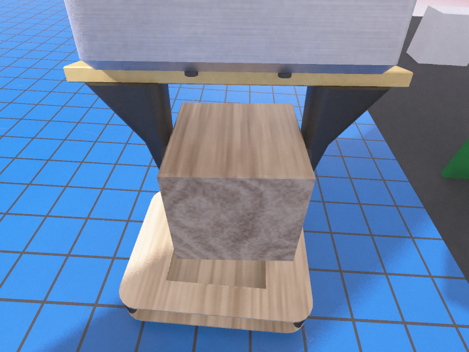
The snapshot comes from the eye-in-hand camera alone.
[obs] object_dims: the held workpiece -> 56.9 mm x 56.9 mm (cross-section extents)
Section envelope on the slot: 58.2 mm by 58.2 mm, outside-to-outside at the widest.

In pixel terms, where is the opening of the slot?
[220, 240]

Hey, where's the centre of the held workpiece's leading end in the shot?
[235, 216]

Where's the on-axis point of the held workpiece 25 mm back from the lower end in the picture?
[235, 183]

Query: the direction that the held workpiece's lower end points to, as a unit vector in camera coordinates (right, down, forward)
[-0.01, 0.75, 0.66]

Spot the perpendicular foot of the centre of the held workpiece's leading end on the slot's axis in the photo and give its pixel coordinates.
[221, 211]

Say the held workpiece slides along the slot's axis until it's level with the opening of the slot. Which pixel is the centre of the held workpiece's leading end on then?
[233, 244]

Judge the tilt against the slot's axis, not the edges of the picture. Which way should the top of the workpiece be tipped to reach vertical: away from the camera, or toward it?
toward

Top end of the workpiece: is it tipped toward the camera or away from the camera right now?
away

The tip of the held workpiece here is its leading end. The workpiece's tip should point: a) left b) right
a

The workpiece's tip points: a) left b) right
b

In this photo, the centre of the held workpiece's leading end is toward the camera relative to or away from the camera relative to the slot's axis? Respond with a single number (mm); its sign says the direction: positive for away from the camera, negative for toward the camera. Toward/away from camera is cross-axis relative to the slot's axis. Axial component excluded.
-2.9

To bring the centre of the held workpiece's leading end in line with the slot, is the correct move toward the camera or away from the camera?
Away

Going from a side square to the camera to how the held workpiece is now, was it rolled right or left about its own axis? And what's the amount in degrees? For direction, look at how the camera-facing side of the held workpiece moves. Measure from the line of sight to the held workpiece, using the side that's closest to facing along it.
0°

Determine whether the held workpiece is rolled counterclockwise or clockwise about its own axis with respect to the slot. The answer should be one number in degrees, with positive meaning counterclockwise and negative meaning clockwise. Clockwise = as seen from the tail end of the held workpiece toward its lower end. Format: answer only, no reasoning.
3
